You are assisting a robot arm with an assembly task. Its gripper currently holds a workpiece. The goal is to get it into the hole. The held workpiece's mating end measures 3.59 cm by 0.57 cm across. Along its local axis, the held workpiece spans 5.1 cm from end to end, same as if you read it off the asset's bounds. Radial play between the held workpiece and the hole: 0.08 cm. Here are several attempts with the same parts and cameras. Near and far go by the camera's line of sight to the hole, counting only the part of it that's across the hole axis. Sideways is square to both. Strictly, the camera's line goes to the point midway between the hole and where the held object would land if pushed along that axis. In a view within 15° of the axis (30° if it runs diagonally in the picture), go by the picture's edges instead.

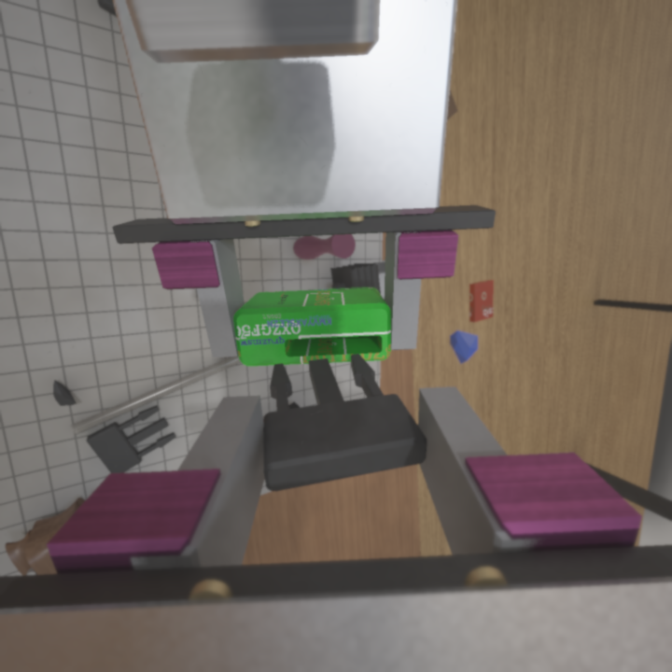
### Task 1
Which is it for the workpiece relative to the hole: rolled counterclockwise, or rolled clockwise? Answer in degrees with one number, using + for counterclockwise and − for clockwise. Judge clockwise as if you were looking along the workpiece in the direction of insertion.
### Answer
0

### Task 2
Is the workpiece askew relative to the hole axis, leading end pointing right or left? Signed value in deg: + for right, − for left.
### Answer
-11

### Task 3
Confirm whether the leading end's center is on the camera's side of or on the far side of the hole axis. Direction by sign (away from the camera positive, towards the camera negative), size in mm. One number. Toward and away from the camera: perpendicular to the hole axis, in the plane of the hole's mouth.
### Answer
5.9

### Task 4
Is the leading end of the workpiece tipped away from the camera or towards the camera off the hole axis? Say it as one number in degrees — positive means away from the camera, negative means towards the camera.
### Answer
-4

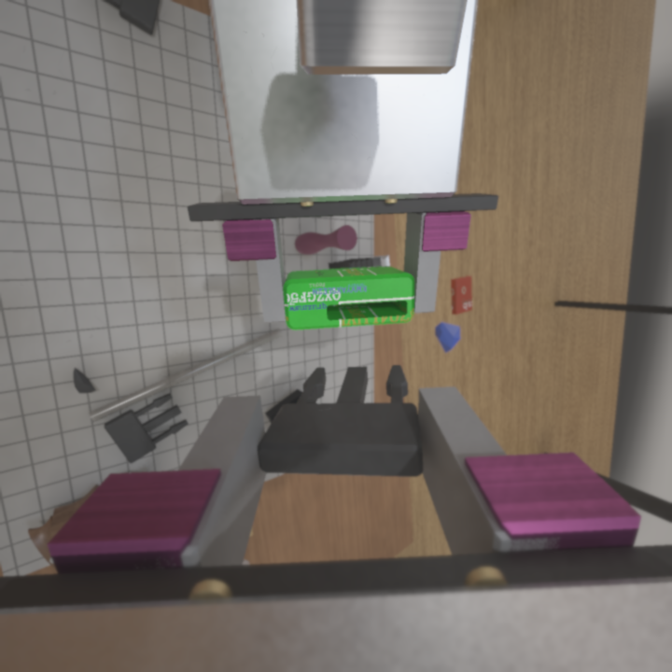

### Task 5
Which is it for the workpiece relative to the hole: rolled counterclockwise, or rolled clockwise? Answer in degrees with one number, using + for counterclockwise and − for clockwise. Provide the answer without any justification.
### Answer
3

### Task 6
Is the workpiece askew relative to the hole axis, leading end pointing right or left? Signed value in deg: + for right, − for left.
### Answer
13

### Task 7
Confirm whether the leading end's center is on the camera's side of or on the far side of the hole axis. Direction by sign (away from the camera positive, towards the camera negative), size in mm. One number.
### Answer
10.2

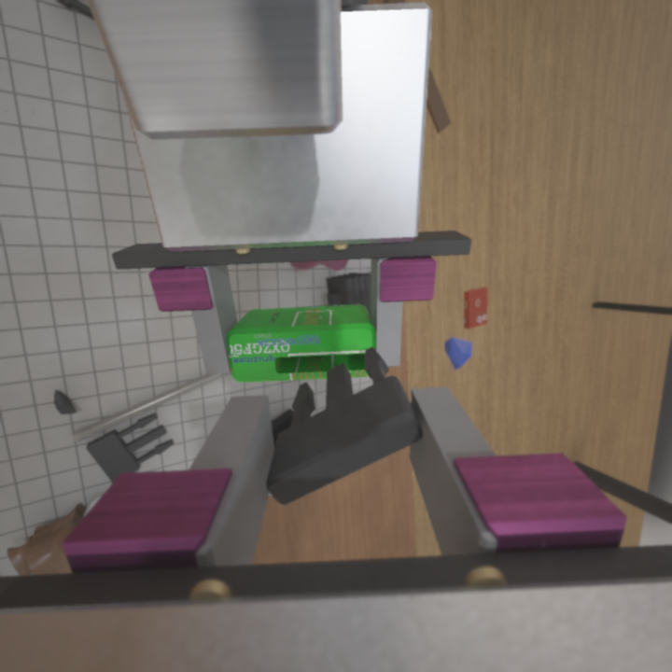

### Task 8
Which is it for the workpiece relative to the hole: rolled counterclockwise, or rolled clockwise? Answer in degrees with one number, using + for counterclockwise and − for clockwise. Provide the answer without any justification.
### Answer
27

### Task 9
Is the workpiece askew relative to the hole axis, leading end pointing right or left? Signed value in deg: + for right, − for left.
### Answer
0

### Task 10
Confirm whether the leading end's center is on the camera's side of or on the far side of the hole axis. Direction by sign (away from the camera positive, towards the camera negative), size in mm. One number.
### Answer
-0.6

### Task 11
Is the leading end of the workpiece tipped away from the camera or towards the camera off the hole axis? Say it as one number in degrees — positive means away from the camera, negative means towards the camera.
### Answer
0

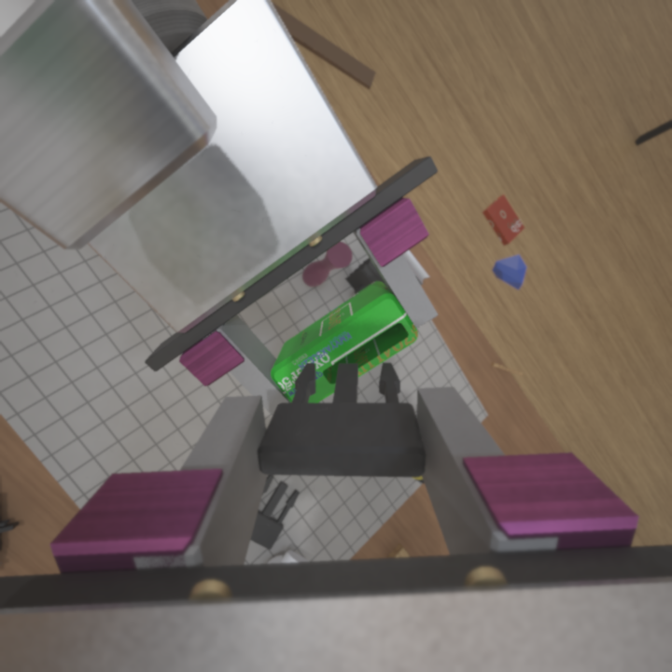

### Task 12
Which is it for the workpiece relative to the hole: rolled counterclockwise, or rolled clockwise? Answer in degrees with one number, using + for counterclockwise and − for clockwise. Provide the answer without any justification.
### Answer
-32

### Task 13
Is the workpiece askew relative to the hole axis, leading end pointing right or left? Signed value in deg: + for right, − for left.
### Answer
5

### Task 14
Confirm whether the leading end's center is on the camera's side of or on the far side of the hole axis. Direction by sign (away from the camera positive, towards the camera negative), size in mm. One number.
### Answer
2.4

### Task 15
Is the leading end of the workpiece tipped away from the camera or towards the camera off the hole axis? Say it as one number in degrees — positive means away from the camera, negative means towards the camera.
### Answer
-2

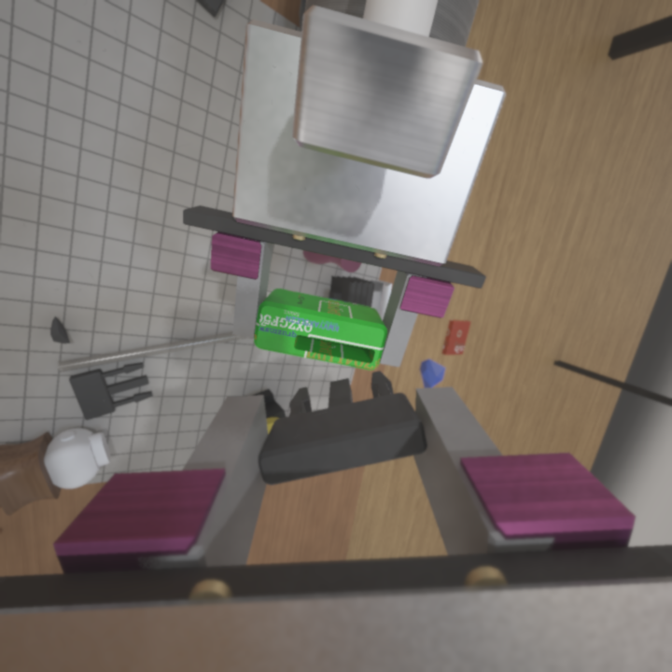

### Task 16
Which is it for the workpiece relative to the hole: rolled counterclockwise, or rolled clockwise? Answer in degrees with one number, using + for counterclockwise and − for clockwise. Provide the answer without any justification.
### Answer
25

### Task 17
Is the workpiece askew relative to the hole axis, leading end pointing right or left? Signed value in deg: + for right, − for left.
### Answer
1

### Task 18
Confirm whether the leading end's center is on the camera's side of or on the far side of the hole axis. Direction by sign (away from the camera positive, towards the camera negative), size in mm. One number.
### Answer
4.0

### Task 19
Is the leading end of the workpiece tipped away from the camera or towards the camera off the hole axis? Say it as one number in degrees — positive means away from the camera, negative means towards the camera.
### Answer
9
